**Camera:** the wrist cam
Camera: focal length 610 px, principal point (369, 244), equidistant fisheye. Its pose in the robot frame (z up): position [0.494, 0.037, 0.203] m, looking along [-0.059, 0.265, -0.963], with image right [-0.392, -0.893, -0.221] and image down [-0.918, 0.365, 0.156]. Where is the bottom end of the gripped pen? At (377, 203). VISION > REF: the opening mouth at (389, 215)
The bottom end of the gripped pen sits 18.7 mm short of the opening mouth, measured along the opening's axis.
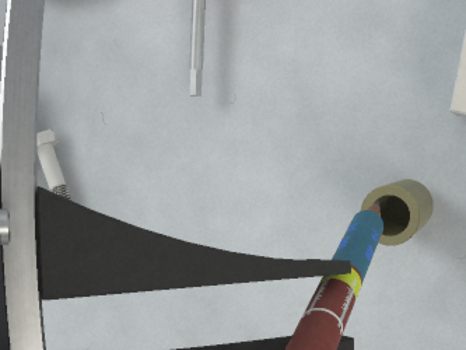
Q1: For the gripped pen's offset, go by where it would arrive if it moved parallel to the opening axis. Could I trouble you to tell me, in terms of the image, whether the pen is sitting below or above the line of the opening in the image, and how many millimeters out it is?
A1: Above, 5.5 mm

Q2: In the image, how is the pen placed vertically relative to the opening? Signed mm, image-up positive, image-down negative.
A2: +5.5 mm
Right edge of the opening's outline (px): (410, 216)
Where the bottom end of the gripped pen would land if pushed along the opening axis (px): (390, 197)

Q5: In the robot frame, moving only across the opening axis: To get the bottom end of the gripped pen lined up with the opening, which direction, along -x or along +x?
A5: -x

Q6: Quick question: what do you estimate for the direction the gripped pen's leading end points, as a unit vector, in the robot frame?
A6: [0.27, -0.08, -0.96]

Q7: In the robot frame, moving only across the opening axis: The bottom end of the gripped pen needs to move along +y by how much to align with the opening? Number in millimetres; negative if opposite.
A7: 2.5
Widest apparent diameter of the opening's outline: 42 px
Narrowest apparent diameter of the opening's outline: 40 px

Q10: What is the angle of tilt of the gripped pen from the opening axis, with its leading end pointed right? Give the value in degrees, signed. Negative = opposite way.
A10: -2

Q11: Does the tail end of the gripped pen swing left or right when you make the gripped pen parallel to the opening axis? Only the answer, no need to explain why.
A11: Left

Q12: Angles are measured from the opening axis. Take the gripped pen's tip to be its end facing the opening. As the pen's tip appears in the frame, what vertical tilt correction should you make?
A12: Tip tilted down

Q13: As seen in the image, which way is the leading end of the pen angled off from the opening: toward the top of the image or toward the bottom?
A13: top
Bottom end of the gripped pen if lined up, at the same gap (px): (376, 223)
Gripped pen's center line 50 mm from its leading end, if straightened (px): (323, 226)

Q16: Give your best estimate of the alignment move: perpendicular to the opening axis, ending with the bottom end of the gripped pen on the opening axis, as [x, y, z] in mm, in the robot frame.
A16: [-4.9, 2.5, 0.0]
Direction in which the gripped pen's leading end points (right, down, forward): [0.18, -0.43, 0.89]
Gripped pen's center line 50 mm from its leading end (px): (335, 295)
